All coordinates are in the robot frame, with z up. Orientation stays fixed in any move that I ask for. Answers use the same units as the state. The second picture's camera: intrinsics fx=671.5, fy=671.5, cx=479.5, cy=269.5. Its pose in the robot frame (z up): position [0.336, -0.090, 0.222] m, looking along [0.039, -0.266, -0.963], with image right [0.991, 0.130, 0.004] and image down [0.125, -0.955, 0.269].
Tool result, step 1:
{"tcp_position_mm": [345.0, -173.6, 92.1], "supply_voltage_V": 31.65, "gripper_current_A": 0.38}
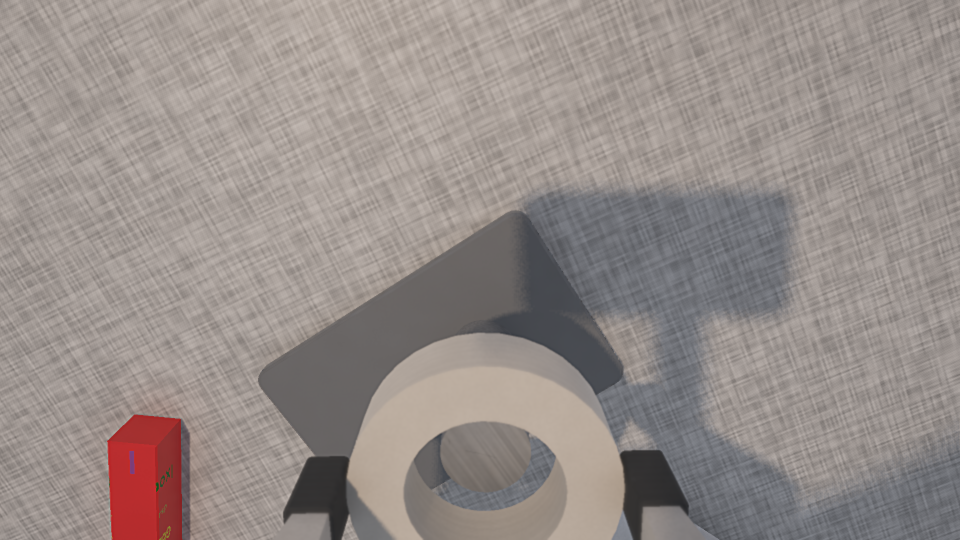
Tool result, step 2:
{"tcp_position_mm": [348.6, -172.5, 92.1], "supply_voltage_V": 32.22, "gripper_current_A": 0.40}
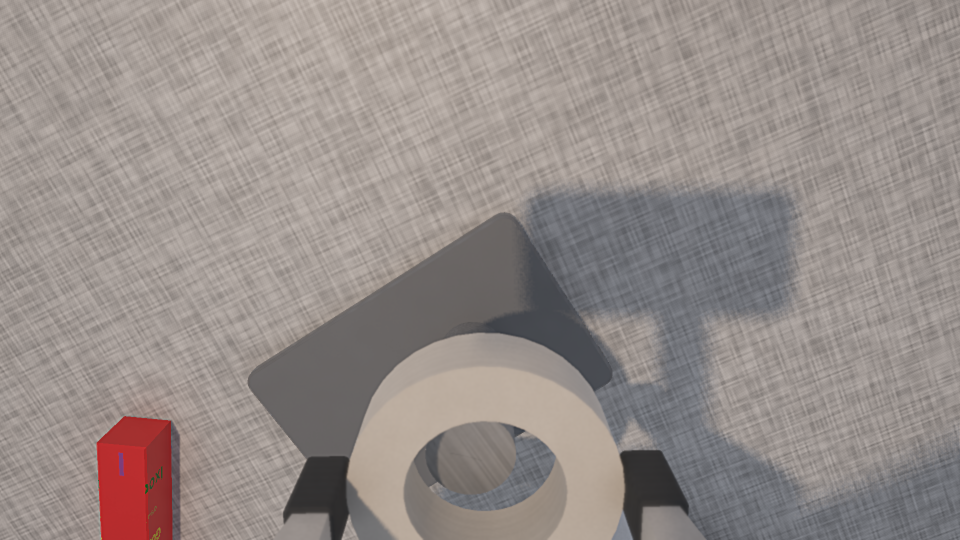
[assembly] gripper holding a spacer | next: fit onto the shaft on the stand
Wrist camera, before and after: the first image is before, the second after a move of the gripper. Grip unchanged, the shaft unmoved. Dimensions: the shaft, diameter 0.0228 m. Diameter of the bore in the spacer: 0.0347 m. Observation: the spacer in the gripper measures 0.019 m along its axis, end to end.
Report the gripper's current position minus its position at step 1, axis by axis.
[3.6, 1.1, 0.0]
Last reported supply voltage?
32.22 V
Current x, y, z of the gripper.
[348.6, -172.5, 92.1]
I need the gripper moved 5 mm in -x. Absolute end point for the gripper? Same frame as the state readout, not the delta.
[343.6, -172.5, 92.1]
